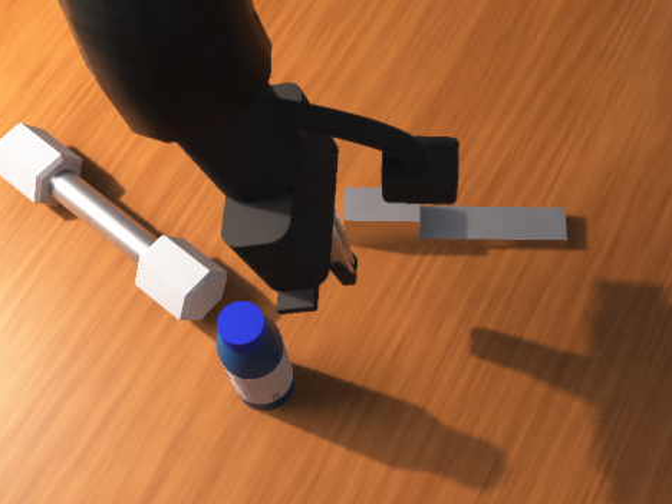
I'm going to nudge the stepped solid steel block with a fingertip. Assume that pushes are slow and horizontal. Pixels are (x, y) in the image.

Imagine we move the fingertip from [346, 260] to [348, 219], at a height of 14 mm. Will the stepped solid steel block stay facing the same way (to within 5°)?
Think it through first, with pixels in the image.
In the image, it goes mostly up.
The center of mass is at [424, 220].
The push's line passes left of the center of mass.
Pushing up, left of the center of mass, turns it clockwise.
Answer: No.
